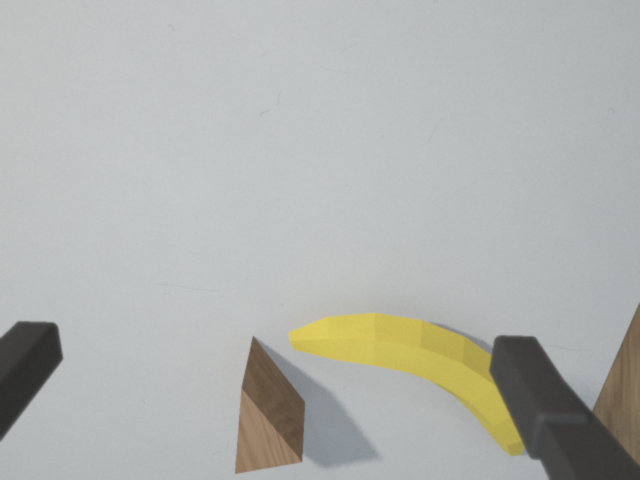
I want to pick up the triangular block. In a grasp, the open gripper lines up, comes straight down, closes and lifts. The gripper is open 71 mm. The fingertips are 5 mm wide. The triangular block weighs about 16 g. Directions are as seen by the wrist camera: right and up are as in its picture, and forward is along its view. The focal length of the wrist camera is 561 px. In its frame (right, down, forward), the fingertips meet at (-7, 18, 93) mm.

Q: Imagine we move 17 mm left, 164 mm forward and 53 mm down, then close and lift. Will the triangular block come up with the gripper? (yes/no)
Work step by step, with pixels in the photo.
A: Open fingertips: (188, 393) and (343, 397)
Their height above the table: 20 mm
Way in: clear.
The fingers overlap it by 21 mm from their tips.
Width at the pads: 16 mm
Once gripped, the pads press on it about 20° from head-on.
Weight: about 16 g
Center of mass: (264, 411), 8 mm horizontally from the middle of where it's gripped
The pads can hold that.
Answer: yes

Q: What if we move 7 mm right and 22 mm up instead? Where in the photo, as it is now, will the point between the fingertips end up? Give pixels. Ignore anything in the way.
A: (319, 215)

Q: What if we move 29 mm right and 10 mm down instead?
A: (452, 407)

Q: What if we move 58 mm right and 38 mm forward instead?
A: (537, 316)

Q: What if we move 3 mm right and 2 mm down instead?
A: (297, 356)
